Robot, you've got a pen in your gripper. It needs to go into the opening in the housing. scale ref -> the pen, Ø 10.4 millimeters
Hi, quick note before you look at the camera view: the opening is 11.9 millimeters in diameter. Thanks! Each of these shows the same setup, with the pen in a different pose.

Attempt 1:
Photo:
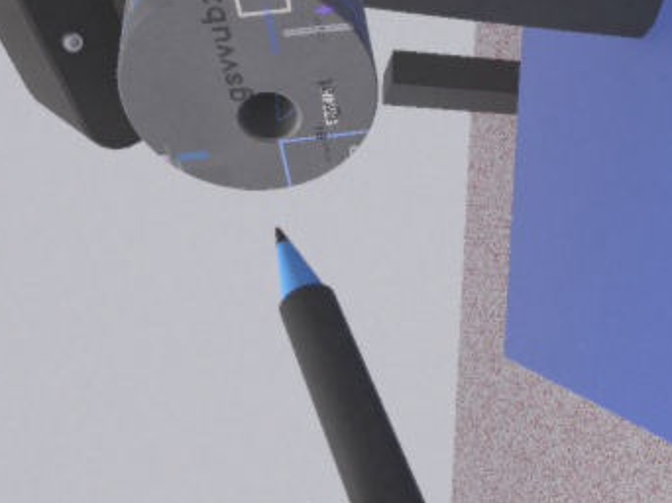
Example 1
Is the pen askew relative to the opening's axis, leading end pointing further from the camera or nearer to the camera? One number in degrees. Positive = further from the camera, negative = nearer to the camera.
2.6

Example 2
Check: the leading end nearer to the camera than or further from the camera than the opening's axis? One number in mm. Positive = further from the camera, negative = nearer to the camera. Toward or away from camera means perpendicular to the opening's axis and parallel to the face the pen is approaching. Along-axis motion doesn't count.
4.3
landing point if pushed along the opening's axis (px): [271, 134]
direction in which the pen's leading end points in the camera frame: [-0.38, -0.76, 0.53]

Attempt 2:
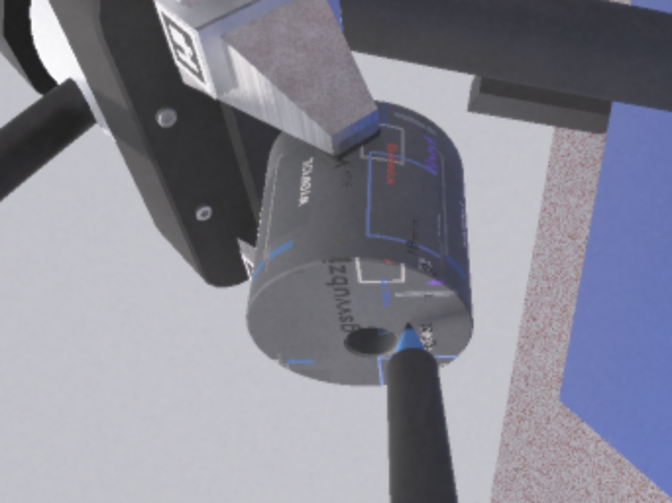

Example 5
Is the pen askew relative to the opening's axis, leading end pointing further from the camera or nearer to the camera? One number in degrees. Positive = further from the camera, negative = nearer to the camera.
28.0

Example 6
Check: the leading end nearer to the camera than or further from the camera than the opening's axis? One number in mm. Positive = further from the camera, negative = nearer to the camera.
-8.4
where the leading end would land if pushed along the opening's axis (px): [408, 323]
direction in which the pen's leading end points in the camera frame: [-0.06, -0.48, 0.88]
